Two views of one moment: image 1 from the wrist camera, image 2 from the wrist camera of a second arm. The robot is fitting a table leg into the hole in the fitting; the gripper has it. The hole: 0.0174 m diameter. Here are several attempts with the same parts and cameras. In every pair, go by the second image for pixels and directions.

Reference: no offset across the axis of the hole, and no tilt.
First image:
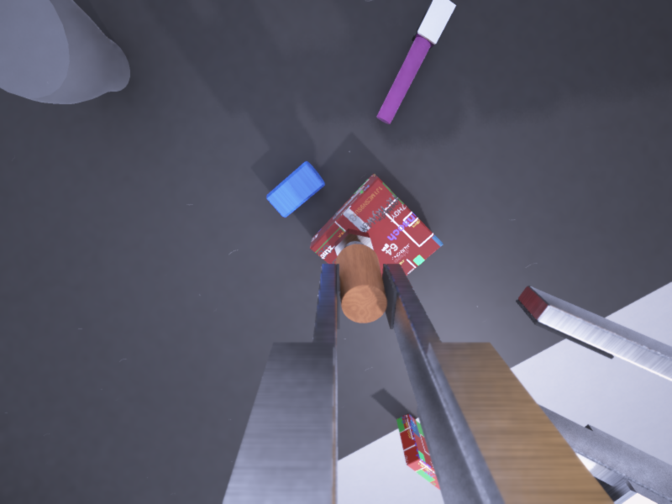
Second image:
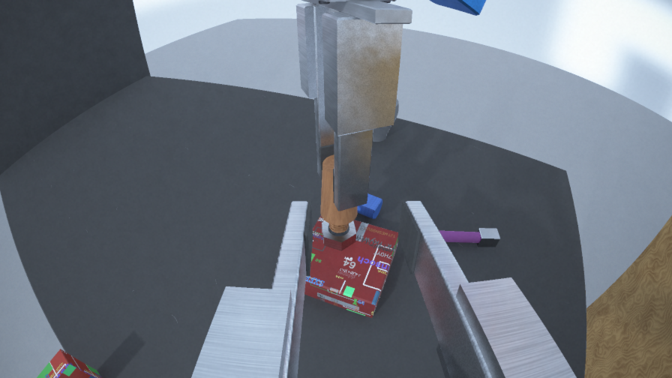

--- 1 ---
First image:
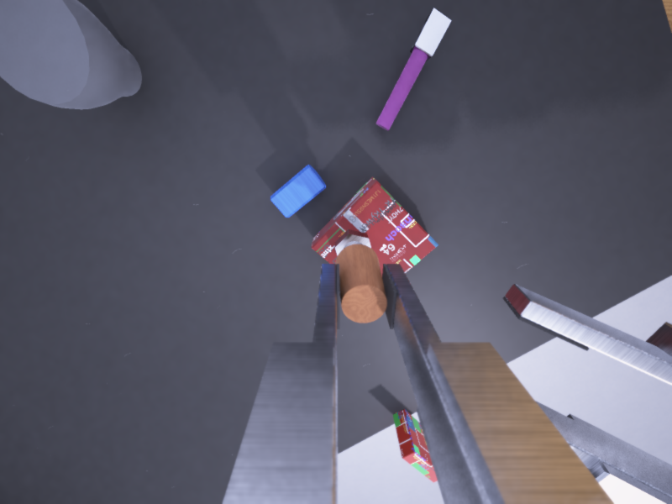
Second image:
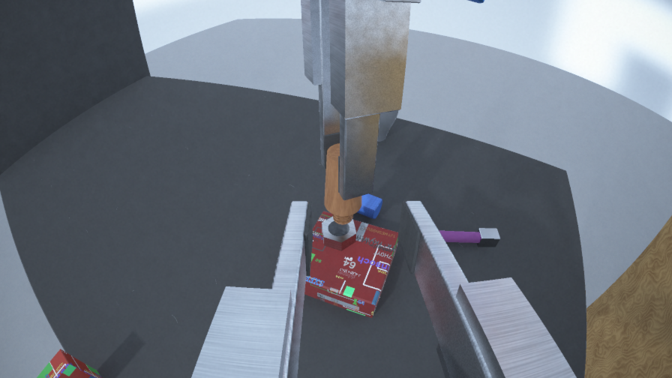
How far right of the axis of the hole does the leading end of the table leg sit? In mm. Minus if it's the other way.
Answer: 3.0
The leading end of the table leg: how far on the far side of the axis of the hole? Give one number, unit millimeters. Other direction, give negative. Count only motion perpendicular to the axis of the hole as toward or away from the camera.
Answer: 1.4
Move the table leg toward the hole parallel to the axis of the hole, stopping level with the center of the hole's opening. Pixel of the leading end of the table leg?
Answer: [342, 226]

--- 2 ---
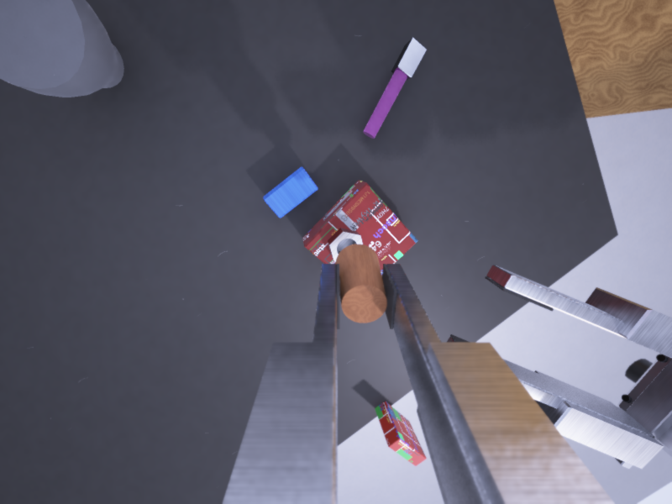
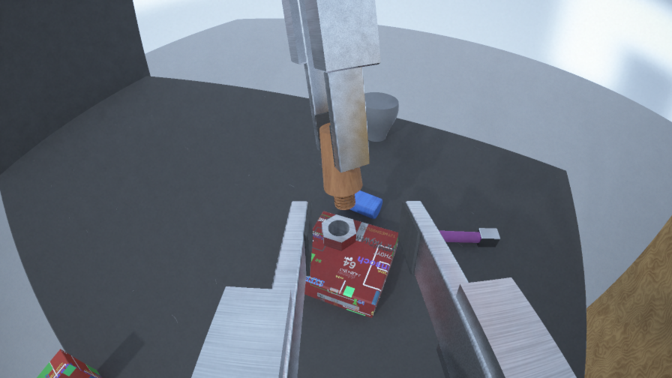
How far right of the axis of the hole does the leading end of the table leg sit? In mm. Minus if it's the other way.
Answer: 4.6
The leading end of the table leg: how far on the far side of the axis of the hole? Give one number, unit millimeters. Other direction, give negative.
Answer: 2.2
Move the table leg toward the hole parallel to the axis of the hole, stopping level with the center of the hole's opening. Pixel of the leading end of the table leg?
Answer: [344, 226]

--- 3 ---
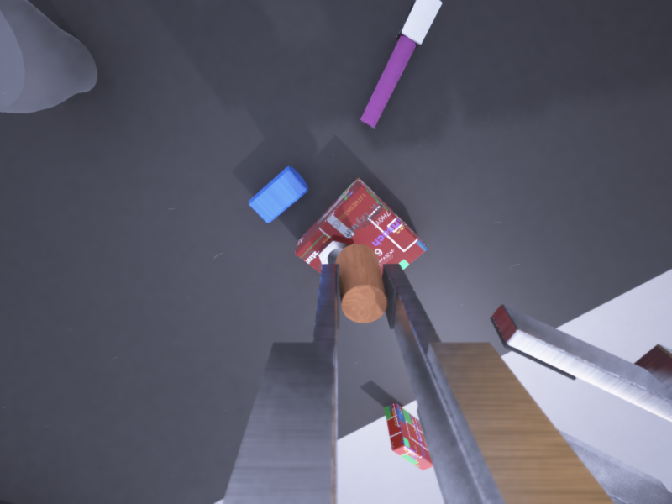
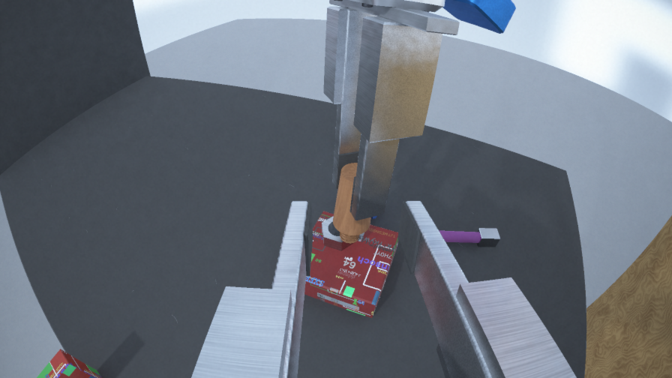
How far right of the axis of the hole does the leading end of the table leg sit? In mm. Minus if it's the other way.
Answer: 8.7
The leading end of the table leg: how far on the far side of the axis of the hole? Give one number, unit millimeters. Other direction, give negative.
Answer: -8.7
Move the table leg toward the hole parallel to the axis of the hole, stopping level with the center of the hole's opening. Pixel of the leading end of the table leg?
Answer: [349, 236]
